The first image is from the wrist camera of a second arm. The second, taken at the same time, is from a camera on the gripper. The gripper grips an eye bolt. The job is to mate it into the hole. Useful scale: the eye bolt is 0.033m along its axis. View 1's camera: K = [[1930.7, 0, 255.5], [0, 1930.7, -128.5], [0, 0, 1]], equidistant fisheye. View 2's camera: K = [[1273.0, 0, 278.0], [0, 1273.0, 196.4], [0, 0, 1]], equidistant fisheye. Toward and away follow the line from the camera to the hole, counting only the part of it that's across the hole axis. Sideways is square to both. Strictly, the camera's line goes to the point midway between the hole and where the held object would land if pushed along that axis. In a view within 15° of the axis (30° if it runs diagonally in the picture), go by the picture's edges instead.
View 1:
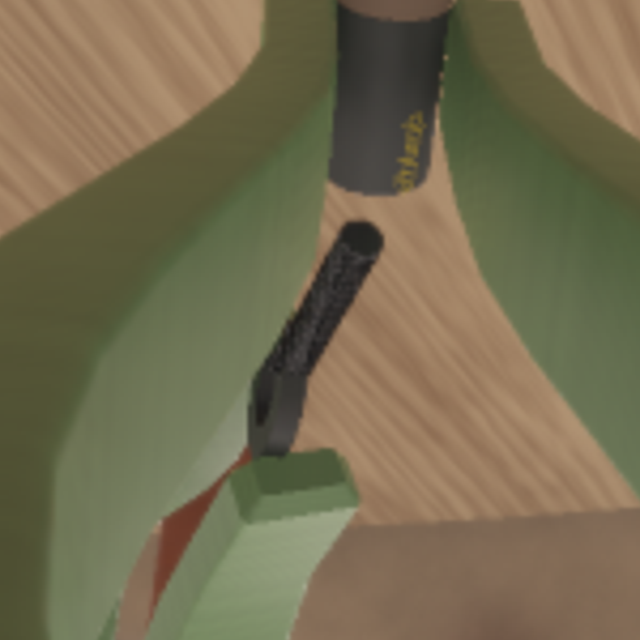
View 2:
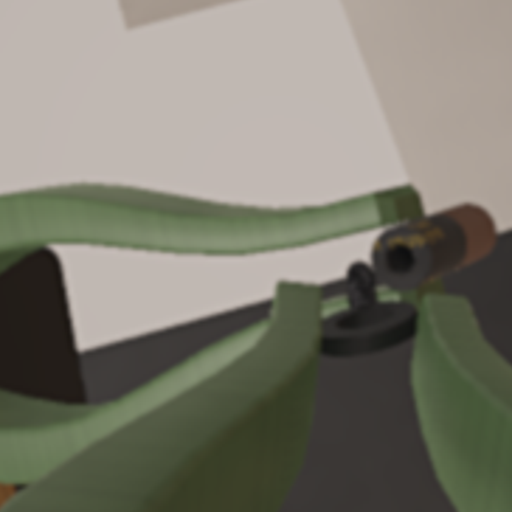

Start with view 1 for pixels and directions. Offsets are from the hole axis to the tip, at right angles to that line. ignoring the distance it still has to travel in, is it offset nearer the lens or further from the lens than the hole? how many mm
nearer the lens, 5.1 mm
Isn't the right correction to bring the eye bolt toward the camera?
No
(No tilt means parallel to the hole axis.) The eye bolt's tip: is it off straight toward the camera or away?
Toward, by 23°.
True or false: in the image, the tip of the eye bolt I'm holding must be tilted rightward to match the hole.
False
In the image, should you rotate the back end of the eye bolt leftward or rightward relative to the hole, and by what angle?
Rightward, 13°
